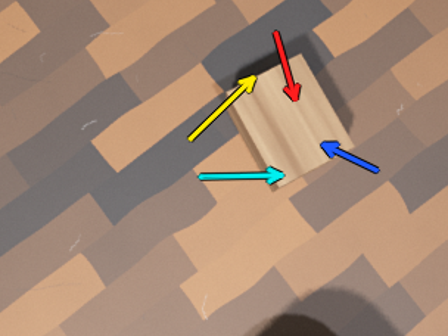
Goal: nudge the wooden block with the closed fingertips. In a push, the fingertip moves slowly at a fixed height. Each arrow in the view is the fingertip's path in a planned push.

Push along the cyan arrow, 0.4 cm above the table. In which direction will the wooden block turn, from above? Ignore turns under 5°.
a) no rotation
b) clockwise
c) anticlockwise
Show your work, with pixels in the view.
The push goes from (200, 176) to (280, 175).
In the view, it goes mostly right.
The center of mass is at (286, 125). Projected to the push's height, it's at (283, 129).
The push's line passes below the center of mass.
Pushing right, below the center of mass, turns it counterclockwise.
Answer: c
